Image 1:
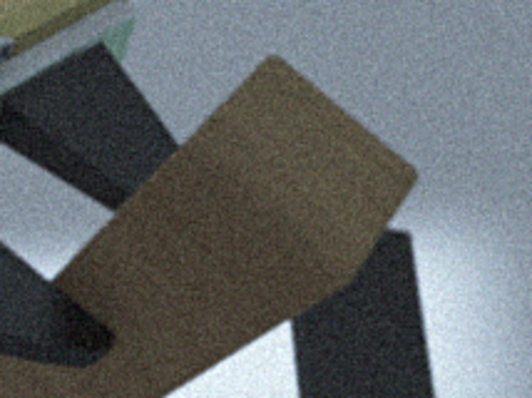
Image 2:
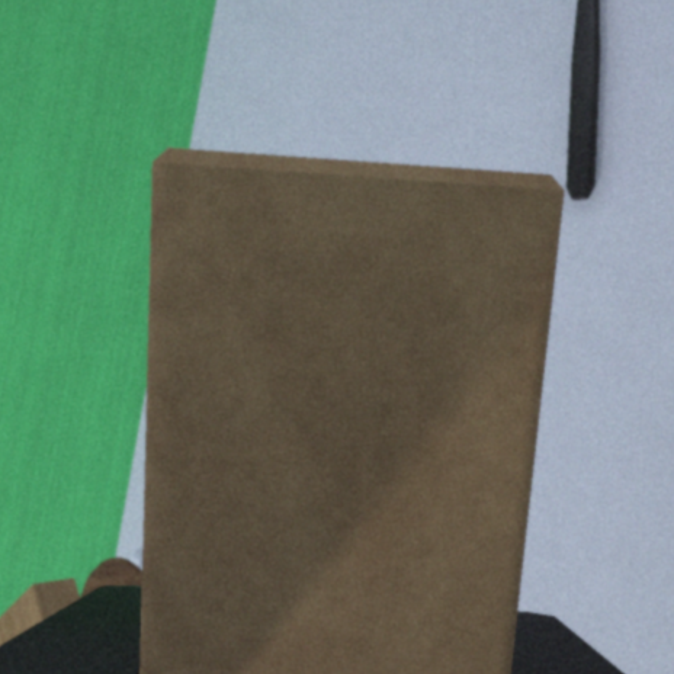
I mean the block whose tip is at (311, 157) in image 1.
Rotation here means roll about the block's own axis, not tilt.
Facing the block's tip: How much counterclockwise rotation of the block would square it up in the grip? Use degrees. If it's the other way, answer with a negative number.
-7

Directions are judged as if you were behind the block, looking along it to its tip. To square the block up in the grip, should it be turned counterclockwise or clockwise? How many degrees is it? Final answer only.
7° counterclockwise
